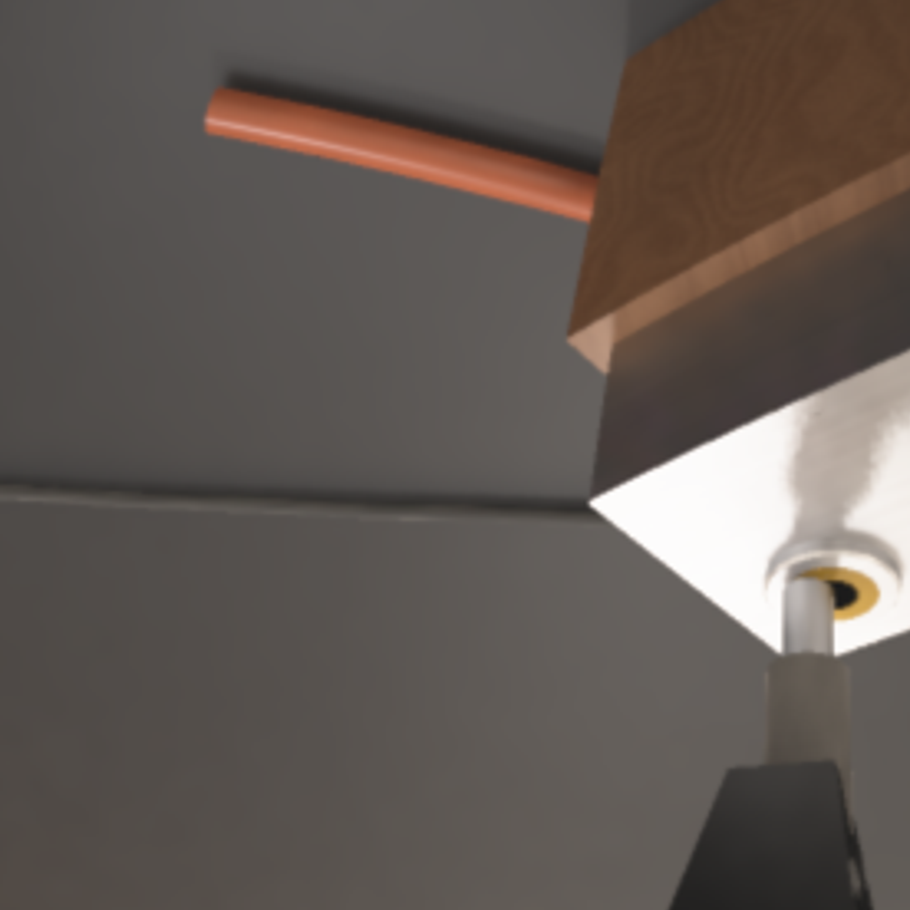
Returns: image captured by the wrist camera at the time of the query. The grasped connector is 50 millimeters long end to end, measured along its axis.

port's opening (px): (832, 595)
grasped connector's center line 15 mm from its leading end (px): (807, 708)
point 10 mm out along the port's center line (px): (833, 673)
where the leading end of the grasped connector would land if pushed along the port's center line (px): (807, 585)
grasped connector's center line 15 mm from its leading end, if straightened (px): (807, 708)
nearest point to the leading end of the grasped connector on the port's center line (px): (832, 596)

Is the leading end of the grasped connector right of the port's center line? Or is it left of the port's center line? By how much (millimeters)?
2.7 mm left

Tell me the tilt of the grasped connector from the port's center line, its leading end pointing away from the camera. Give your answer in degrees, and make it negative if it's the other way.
0.0

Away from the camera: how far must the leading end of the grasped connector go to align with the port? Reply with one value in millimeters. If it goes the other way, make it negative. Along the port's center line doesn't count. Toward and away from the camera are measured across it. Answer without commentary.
1.7

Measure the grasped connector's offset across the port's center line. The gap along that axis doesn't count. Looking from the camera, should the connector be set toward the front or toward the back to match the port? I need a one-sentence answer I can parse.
It should be set toward the back.

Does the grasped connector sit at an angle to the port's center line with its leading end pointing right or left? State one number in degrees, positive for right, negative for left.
0.0
